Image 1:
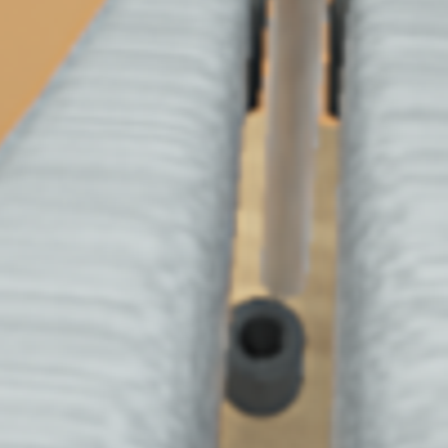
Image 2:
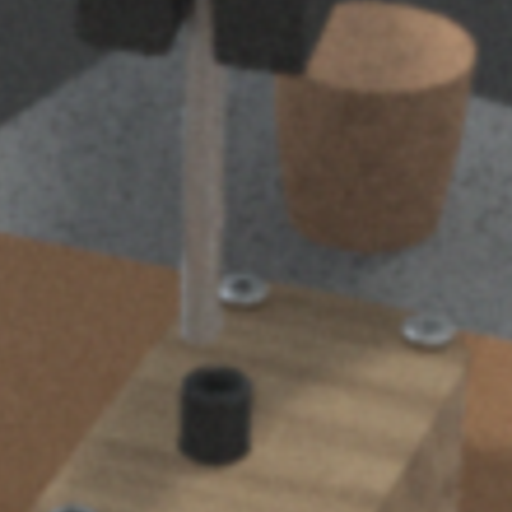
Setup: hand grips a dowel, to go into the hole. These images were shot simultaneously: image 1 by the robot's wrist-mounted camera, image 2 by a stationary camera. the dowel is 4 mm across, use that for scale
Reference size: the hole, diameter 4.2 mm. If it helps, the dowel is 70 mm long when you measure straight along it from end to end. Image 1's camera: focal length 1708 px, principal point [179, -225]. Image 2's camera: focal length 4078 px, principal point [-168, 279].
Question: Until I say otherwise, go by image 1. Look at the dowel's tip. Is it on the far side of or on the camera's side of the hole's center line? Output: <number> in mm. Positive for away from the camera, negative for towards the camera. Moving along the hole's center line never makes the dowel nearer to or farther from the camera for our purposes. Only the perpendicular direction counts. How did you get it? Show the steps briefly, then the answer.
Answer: Image 1: bottom at [283, 278], hole at [261, 335]
Image 2: bottom at [200, 332], hole at [217, 381]
Let g be the gap along the axis, d the offset away from image 1's camera, and s the offset to the right in image 1
s ≈ 1.6 mm
In image 1 it looks 4.6 mm out along the axis: 0.43 g + 0.9 d - 0.01 s = 4.6
In image 2 it looks 5.0 mm out along the axis: 0.86 g - 0.51 d + 0.11 s = 5.0
Solving: g = 6.7 mm, d = 1.9 mm
Answer: 1.9

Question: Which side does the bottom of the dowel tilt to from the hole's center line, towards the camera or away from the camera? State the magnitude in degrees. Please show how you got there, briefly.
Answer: Bottom at [283, 278]
30 mm back along its center line: [296, 45]
If it were straight, that would be at [294, 79]
The difference has a component of 34.9 px away from the camera
At about 11.71 px/mm, that's 34.9 / 11.71 = 3.0 mm
Its top leans asin(3.0 / 30) = 6° that way, so its bottom points towards the camera
Answer: towards, 6°

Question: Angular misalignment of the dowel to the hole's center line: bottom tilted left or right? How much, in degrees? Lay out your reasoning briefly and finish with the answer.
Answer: Bottom at [283, 278]
30 mm back along its center line: [296, 45]
If it were straight, that would be at [294, 79]
The difference has a component of 0.4 px right
At about 13.96 px/mm, that's 0.4 / 13.96 = 0.0 mm
Its top leans asin(0.0 / 30) = 0° that way
Answer: 0°
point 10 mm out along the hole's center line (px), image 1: [264, 280]
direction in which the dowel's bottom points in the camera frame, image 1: [0.01, 0.75, 0.66]
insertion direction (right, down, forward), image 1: [0.02, 0.69, 0.73]
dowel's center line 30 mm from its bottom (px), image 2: [205, 90]
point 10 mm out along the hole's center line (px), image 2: [221, 299]
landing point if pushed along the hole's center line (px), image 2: [197, 388]
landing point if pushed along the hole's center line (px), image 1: [281, 315]
